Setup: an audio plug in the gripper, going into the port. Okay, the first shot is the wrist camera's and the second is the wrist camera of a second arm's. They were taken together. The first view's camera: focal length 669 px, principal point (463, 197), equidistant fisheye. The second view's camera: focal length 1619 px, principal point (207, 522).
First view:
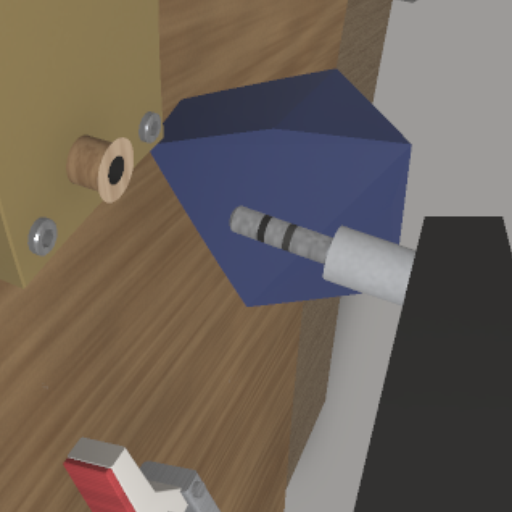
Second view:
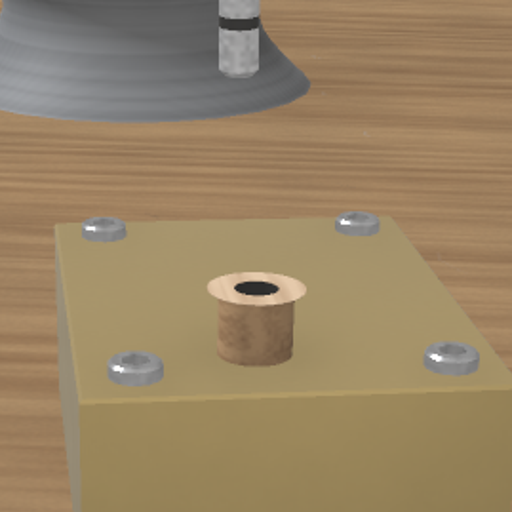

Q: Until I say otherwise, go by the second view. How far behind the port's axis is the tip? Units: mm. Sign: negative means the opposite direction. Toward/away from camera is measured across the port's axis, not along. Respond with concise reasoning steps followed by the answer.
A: The second view: tip at (238, 74), port at (256, 288)
The first view: tip at (233, 217), port at (116, 170)
Let g be the gap along the axis, d the offset away from the second view's camera, and s the offset to the right in the second view
s ≈ -2.2 mm
In the second view it looks 18.6 mm out along the axis: 0.95 g + 0.33 d = 18.6
In the first view it looks 1.5 mm across the axis (down is positive): -0.84 d - 0.54 s = 1.5
Solving: g = 19.7 mm, d = -0.4 mm
Answer: -0.4
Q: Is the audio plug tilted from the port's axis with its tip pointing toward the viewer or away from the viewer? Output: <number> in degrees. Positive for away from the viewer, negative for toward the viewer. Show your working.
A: If it were straight, the audio plug would be seen about 78° from end-on
It's seen about 75° from end-on
Its back end leans 78 - 75 = 3° toward the viewer, so its tip points away from the viewer
Answer: 3
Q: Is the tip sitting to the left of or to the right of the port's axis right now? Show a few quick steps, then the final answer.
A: Tip at (238, 74), port at (256, 288)
Gap along the axis ≈ 19.9 mm
Pushed straight in, it lands at (233, 289)
Its miss has a component of 23.1 px to the left
Scale that way ≈ 10.66 px/mm
Offset = 23.1 / 10.66 = 2.2 mm
Answer: Left
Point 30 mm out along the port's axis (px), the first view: (311, 226)
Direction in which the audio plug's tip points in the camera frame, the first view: [-0.95, -0.31, 0.01]
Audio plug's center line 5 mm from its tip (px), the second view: (239, 16)
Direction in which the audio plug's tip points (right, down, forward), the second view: [0.00, 0.86, 0.51]
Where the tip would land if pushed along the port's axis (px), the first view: (107, 179)
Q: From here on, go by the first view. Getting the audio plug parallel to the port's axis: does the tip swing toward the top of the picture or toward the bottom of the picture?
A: Down
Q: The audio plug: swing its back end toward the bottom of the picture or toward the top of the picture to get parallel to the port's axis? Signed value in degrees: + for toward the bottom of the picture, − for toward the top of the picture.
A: -3
